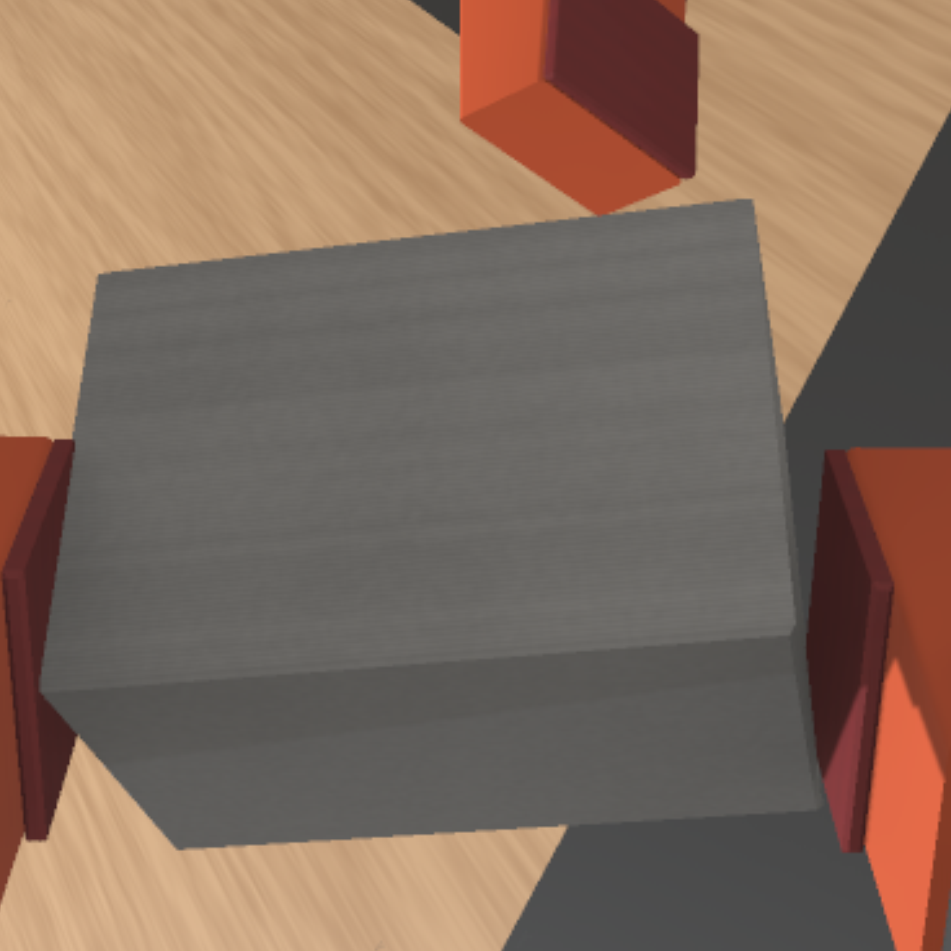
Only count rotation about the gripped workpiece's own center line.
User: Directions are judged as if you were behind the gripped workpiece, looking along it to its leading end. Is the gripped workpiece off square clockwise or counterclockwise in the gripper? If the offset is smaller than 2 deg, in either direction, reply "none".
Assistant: Counterclockwise
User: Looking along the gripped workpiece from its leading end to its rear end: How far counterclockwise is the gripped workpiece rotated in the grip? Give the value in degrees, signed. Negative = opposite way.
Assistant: -12
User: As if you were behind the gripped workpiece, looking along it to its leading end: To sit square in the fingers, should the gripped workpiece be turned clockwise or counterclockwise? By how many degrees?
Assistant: Clockwise, 12 deg
